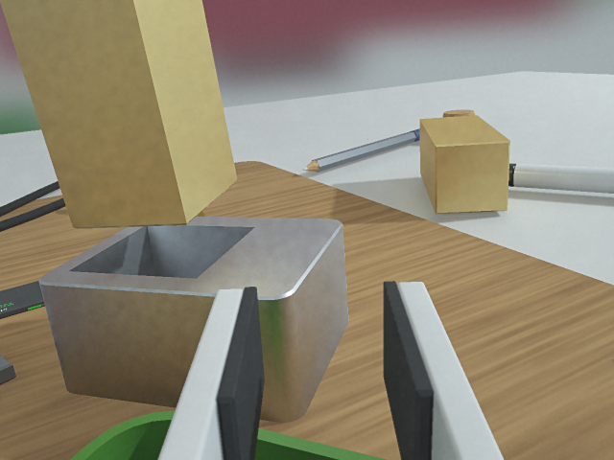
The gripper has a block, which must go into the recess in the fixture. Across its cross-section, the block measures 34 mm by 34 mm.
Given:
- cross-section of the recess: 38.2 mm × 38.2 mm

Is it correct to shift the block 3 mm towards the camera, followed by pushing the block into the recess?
No. Tilt the block's top 4.3° right, pivoting on its tip. Then make that move, and push it straight in.

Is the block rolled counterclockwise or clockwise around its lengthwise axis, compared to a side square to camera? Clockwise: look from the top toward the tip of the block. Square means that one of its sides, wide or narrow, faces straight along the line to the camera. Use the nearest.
Clockwise

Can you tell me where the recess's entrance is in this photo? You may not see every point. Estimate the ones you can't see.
(168, 247)

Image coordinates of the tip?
(160, 204)

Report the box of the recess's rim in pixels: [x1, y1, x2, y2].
[68, 224, 255, 278]

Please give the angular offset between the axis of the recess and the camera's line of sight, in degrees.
71.0

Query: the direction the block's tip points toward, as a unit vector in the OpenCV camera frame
[0.14, 0.92, 0.37]

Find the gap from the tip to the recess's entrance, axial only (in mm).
12

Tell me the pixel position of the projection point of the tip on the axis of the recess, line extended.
(161, 207)

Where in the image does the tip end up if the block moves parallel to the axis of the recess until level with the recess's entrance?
(167, 244)
